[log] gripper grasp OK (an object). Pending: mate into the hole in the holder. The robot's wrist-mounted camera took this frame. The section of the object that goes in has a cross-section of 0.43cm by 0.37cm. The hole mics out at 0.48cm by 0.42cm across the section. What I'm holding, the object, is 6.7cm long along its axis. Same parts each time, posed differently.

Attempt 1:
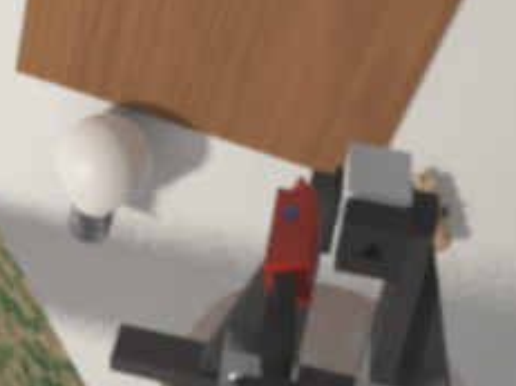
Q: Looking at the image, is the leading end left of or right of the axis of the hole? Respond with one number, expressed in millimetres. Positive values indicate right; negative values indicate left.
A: -12.9

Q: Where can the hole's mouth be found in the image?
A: (371, 253)

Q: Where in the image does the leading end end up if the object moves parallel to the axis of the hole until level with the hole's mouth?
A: (302, 181)

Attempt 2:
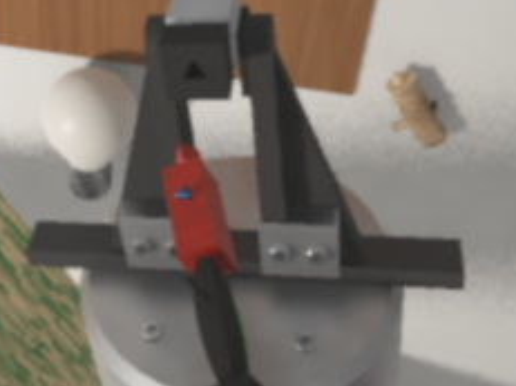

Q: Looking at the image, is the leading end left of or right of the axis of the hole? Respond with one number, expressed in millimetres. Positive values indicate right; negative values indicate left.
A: 1.3

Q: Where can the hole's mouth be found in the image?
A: (194, 72)

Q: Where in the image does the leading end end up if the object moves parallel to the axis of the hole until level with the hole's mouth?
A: (197, 93)

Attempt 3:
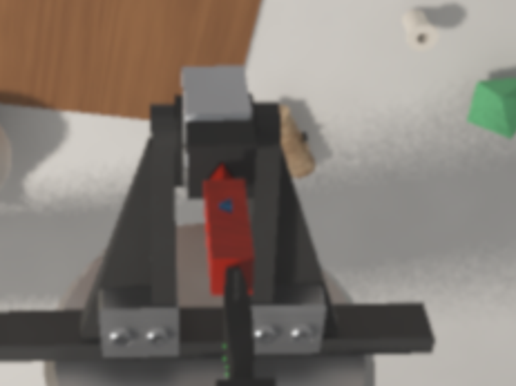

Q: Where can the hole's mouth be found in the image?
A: (221, 172)

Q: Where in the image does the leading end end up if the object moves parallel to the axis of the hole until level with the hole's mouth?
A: (221, 173)

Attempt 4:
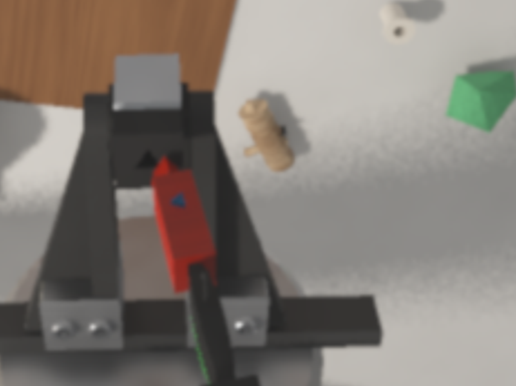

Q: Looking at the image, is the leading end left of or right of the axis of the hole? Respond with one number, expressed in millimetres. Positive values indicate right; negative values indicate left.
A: 2.8

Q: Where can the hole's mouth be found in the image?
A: (148, 162)

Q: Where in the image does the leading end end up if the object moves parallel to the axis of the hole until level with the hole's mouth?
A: (165, 163)

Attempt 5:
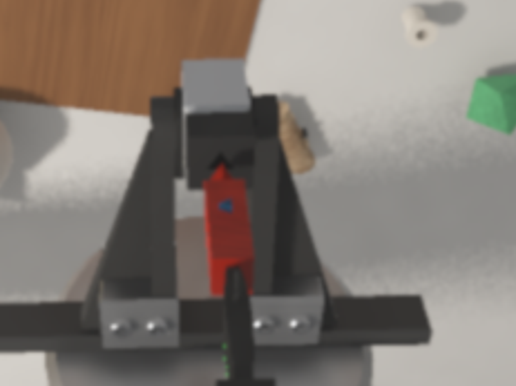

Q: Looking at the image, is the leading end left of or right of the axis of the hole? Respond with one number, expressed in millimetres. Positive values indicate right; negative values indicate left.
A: 0.0

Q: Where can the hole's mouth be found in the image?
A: (220, 163)

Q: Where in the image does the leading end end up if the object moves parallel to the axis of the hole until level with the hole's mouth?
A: (220, 163)

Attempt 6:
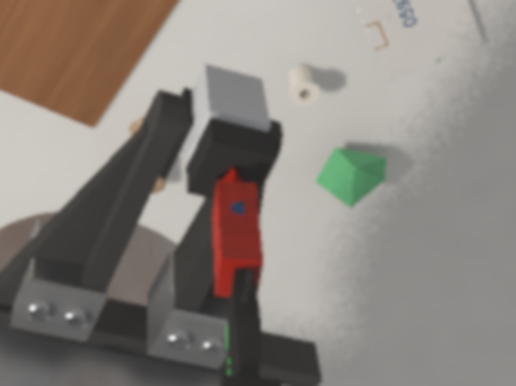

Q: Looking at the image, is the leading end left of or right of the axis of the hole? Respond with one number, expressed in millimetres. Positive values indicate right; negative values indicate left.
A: 0.1

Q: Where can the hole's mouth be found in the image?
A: (231, 176)

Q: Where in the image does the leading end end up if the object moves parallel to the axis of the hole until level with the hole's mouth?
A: (232, 175)

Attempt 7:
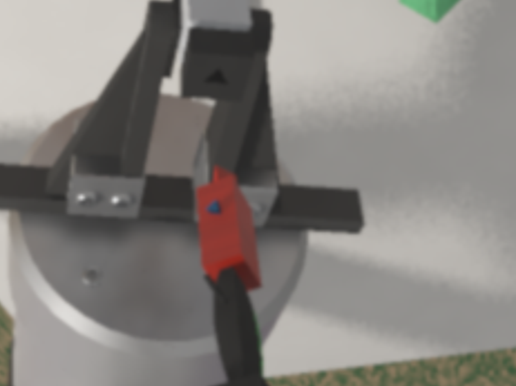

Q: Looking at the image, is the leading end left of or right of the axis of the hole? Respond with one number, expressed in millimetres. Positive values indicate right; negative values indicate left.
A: -0.3

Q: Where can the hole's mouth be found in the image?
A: (216, 78)

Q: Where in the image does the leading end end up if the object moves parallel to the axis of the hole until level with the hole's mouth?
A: (216, 90)

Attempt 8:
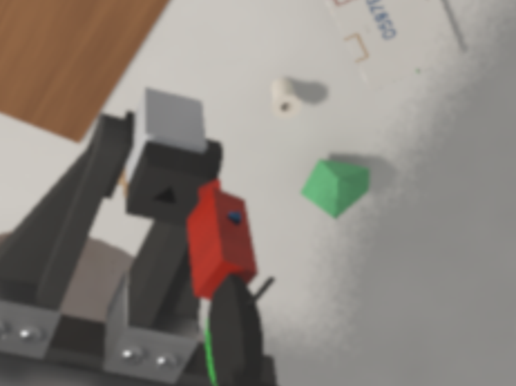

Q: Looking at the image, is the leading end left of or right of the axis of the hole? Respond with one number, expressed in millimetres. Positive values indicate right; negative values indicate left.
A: 8.1

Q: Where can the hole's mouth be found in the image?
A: (166, 197)

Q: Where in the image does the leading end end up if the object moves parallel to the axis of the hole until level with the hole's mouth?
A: (211, 179)
